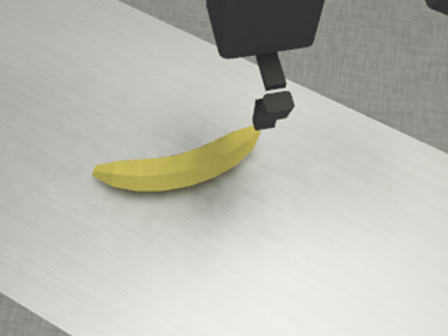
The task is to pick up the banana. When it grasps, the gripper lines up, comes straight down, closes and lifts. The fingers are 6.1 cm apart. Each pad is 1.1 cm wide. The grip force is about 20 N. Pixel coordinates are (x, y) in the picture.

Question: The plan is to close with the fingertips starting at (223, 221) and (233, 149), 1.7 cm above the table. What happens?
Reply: A finger hits the banana on the way in.
